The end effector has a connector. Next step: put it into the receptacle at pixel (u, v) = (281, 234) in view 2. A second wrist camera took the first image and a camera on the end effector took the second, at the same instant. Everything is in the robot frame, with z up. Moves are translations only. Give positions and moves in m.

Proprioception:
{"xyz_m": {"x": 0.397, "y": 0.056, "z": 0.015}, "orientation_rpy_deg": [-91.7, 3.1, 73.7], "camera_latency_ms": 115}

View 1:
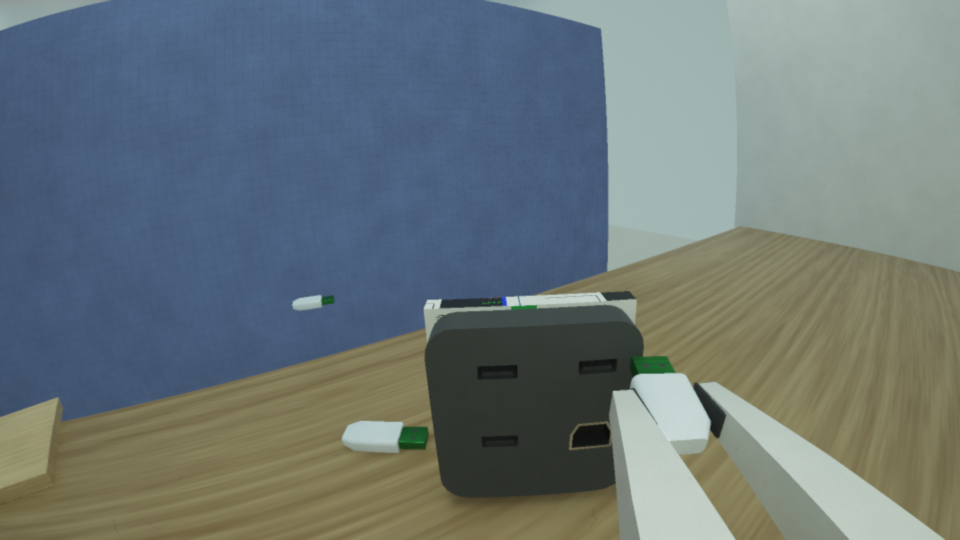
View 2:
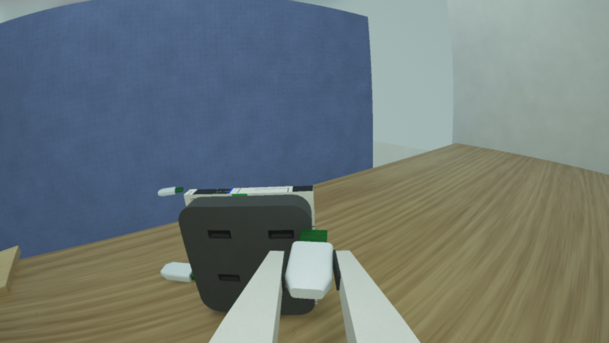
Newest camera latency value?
115 ms
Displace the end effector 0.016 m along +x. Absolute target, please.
{"x": 0.413, "y": 0.056, "z": 0.015}
